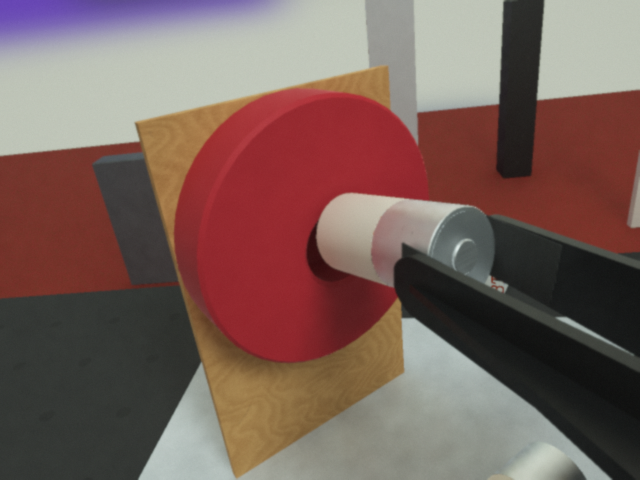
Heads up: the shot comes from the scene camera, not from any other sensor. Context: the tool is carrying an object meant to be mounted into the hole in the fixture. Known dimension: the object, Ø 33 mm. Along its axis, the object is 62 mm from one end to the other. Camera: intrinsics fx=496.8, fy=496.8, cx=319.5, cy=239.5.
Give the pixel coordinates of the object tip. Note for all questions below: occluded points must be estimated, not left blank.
(348, 232)
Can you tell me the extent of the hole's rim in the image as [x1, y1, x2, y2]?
[309, 207, 373, 283]
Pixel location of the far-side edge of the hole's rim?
(367, 258)
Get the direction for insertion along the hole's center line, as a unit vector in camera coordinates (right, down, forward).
[-0.57, -0.30, 0.76]
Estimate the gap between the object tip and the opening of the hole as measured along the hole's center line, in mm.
4.9 mm
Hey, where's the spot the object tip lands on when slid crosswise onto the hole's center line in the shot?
(349, 249)
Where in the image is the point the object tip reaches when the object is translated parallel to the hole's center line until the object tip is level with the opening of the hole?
(341, 228)
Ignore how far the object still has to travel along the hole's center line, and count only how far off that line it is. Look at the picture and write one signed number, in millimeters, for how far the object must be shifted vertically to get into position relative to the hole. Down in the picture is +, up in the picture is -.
+6.5 mm
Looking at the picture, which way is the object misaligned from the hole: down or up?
Up
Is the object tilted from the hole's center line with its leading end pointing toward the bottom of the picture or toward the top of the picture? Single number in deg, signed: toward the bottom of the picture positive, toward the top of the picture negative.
8
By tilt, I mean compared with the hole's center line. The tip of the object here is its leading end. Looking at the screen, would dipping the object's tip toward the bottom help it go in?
No
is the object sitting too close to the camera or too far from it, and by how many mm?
too close to the camera, 5.1 mm
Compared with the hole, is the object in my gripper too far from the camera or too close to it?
It's too close to the camera.
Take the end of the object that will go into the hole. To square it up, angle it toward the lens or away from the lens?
Toward the lens
